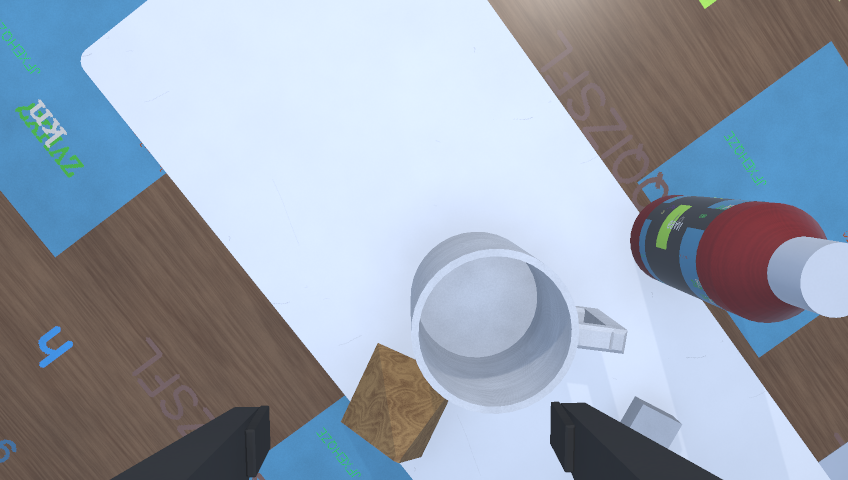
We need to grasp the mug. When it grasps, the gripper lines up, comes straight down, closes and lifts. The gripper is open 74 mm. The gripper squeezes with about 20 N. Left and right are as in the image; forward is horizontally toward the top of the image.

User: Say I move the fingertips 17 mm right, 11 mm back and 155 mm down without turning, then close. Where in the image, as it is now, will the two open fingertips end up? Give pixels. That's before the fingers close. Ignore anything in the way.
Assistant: (370, 325) and (514, 324)

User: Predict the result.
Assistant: It's held firmly, and lifts cleanly.

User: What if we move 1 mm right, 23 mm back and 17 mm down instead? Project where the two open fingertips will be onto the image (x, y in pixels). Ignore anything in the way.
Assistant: (289, 477) and (539, 473)

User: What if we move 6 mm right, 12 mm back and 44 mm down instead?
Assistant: (318, 408) and (538, 405)

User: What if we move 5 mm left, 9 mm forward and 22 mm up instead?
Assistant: (223, 427) and (549, 423)

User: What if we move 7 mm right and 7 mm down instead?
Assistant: (300, 415) and (568, 412)

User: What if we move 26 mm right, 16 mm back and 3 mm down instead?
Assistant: (369, 478) and (640, 474)

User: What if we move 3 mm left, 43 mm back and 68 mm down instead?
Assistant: (303, 464) and (498, 461)

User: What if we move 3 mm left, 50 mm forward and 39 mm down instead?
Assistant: (284, 224) and (517, 222)
